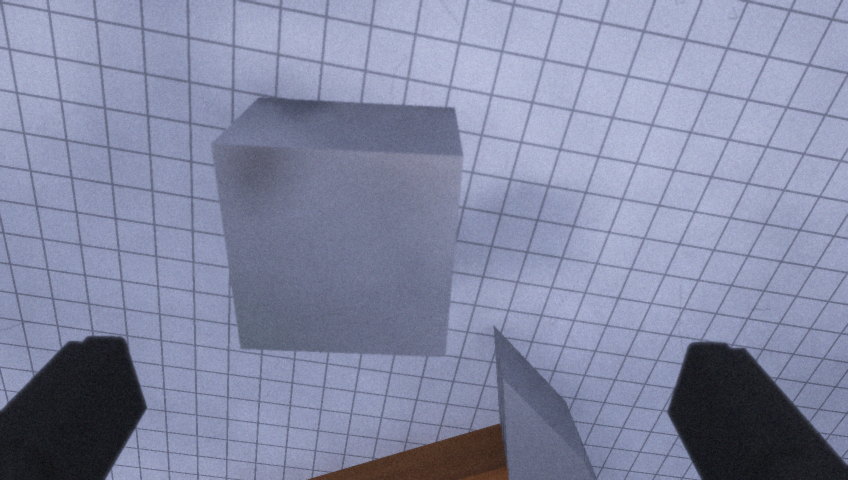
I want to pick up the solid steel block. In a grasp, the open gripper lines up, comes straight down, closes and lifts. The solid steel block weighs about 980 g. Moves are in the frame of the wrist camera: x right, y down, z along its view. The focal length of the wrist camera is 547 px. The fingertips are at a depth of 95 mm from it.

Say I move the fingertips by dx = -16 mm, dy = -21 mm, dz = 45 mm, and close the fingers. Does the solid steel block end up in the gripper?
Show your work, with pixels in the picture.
Open fingertips: (165, 247) and (531, 251)
Their height above the table: 34 mm
Way in: clear.
The fingers overlap it by 6 mm from their tips.
Width at the pads: 55 mm
Once gripped, the pads press on it head-on.
Weight: about 980 g
Center of mass: (350, 225), 1 mm horizontally from the middle of where it's gripped
The pads can hold that.
Answer: Yes.
